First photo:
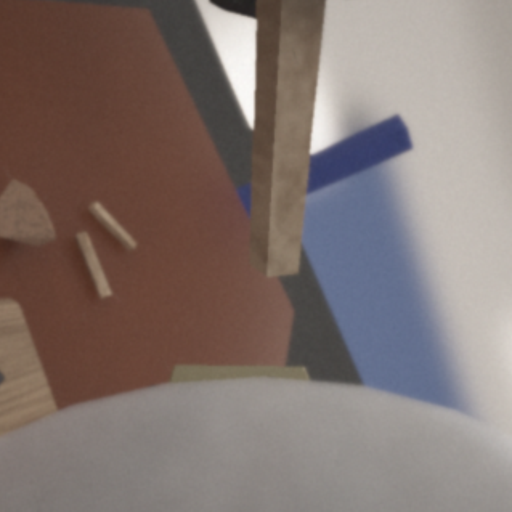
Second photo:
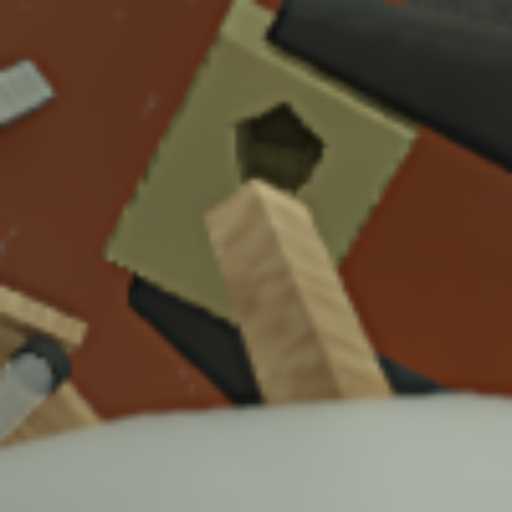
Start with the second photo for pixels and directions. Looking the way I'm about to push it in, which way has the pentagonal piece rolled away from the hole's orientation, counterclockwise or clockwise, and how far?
Counterclockwise, 12.3°.
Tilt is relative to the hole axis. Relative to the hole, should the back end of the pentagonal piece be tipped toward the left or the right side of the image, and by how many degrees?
Toward the left side, 17.6 degrees
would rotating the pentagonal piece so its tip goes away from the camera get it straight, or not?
yes
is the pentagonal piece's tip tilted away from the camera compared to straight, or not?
no
